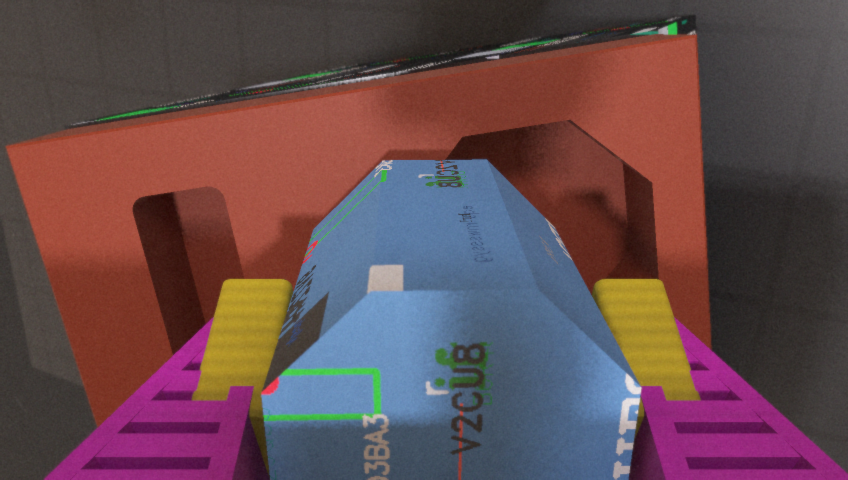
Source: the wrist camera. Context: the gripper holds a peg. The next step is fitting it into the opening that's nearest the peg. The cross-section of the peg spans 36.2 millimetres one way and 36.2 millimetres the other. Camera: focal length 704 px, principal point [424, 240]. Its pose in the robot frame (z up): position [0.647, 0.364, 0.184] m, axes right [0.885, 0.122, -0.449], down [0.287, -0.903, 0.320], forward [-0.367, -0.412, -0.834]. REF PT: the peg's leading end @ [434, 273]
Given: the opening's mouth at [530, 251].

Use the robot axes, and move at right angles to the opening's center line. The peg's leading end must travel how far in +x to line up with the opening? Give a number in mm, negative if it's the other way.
14

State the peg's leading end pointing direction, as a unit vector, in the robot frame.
[-0.47, -0.04, -0.88]

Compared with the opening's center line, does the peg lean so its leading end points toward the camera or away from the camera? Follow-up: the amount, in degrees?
Toward, 6°

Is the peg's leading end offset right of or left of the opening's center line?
Left

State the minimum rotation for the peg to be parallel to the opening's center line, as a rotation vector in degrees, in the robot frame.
[-5, -2, 3]

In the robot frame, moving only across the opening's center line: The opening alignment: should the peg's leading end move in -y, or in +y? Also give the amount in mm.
+y, 4 mm
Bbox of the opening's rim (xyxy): [402, 122, 657, 368]
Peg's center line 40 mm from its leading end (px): [450, 442]
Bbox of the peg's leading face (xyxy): [314, 159, 553, 374]
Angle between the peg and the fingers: 22°
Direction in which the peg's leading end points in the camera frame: [-0.03, -0.38, 0.92]
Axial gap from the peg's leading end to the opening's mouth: 6 mm
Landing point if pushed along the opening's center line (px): [433, 261]
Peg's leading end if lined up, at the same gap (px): [536, 263]
